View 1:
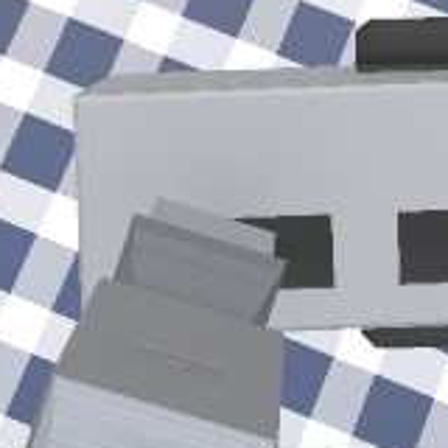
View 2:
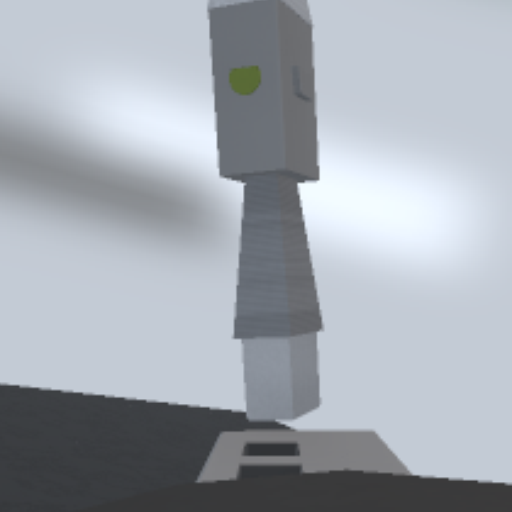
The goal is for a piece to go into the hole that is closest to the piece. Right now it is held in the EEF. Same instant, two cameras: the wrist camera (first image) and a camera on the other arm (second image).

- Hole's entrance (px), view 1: (270, 253)
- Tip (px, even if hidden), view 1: (206, 245)
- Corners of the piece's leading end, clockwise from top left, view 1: (161, 197), (272, 232), (251, 293), (141, 259)
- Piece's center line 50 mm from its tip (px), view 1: (164, 398)
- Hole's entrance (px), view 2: (271, 448)
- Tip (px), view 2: (285, 413)
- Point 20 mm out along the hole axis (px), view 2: (270, 331)
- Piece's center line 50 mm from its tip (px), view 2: (268, 124)
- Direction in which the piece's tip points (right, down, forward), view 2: [0.06, 0.99, 0.14]
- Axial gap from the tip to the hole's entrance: 5.2 mm
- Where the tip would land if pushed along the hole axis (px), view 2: (285, 442)
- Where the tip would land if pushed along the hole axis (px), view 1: (211, 236)
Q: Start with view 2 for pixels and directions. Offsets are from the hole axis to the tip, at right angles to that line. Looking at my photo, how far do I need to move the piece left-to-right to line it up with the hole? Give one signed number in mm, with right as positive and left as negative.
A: -2.4 mm
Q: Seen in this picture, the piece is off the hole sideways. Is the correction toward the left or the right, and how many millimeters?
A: Toward the left, 2.4 mm
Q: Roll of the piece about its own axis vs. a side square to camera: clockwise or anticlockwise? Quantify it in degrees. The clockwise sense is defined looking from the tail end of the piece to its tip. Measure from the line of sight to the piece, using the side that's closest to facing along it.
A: Clockwise, 20.3°
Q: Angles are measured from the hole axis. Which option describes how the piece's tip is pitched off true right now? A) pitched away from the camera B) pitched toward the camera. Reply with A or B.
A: A
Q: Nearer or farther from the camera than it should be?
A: farther
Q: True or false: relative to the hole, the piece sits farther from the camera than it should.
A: True
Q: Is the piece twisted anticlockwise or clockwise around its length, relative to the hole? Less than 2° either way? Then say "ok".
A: Clockwise
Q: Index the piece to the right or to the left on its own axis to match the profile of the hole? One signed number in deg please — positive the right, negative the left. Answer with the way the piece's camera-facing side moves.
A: 20.4
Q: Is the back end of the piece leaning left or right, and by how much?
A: Left, 3.1°
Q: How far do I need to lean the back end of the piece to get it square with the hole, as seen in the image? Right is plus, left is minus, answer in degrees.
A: 3.1°
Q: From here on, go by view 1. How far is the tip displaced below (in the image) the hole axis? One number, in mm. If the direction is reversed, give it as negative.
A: -2.2
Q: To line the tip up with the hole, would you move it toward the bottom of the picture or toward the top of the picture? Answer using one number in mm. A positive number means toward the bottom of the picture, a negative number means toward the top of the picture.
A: 2.2
